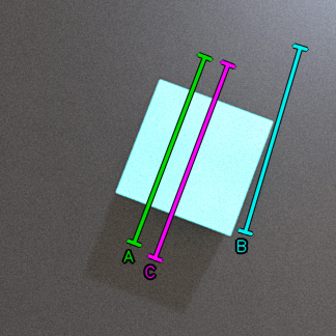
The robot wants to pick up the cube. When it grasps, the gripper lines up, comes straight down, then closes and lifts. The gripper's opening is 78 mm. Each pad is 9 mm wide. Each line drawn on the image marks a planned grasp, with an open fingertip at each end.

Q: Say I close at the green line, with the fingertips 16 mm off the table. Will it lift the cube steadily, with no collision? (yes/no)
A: yes
